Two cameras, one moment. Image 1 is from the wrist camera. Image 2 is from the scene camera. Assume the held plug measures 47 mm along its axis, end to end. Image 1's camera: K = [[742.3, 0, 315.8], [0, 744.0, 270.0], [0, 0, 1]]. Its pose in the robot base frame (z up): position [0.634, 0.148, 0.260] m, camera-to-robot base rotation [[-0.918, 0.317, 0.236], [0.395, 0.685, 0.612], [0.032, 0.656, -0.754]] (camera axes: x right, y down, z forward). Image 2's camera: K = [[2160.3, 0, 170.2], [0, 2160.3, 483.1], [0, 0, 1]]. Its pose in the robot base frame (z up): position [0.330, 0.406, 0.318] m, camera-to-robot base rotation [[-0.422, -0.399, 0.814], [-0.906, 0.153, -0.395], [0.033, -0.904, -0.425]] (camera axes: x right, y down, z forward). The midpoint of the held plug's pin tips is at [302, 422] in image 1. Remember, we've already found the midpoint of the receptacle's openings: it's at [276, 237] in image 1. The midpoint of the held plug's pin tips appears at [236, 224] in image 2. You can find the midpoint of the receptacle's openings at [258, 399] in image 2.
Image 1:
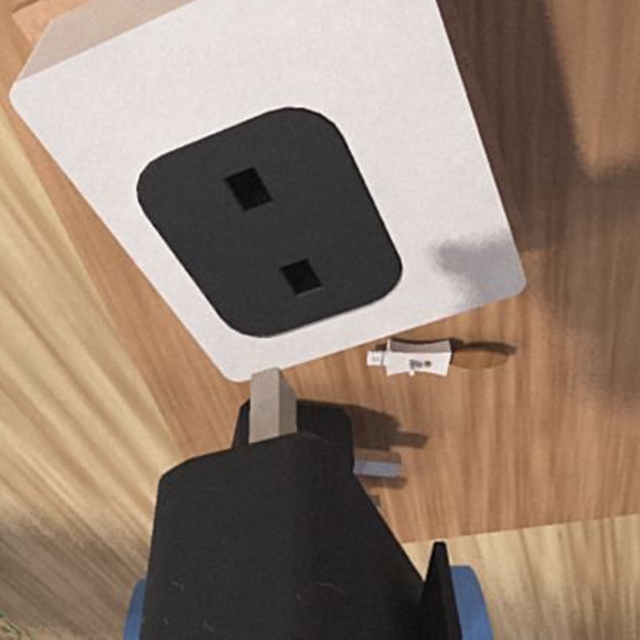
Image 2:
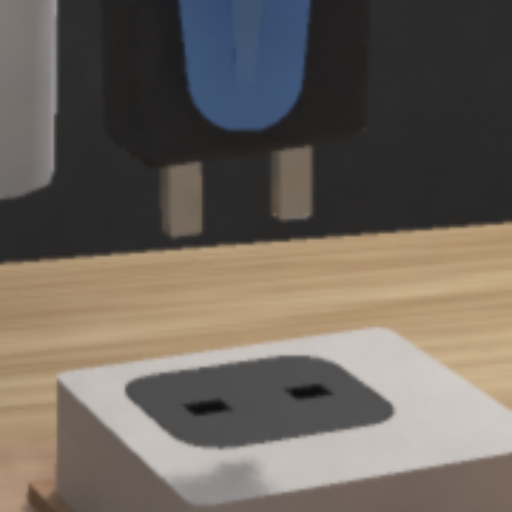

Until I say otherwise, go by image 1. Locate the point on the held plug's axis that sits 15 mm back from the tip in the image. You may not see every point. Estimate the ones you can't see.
[305, 517]
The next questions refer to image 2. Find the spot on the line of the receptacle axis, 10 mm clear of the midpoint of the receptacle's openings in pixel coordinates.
[261, 351]
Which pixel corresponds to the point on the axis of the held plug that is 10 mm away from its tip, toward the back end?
[236, 172]
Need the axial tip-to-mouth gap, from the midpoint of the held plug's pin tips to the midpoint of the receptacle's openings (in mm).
37
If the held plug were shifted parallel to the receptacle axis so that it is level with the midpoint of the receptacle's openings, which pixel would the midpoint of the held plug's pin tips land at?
[228, 406]
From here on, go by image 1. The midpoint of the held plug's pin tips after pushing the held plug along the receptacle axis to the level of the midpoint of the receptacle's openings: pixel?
[298, 262]
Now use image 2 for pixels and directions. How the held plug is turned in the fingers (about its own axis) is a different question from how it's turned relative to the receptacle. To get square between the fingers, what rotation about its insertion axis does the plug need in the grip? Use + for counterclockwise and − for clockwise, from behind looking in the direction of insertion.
-20°
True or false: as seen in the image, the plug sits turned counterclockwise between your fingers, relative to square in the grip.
True
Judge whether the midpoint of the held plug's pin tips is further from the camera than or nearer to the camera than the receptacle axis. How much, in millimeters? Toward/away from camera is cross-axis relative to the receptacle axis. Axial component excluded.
4 mm nearer
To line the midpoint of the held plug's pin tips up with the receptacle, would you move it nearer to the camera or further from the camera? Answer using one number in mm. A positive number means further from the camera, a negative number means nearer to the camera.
+4
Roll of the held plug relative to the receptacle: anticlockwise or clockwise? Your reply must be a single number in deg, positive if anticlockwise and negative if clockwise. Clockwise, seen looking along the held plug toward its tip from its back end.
-3
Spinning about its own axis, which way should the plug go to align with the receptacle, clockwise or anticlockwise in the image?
It should go anticlockwise.
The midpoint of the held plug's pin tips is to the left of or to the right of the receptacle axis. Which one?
left
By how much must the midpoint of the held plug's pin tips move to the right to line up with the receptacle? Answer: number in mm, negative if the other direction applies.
+6
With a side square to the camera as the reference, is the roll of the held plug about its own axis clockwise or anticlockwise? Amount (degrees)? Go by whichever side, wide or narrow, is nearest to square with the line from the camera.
24° anticlockwise
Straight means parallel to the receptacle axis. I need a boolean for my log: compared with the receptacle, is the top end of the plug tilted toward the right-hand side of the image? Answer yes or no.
no
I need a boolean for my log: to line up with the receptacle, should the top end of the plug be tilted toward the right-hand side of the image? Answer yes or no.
yes
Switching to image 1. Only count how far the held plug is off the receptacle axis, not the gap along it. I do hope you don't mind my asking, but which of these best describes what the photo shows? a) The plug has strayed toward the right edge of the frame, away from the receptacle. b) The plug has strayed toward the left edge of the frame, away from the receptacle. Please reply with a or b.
a
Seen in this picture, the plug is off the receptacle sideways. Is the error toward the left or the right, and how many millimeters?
Toward the right, 4 mm
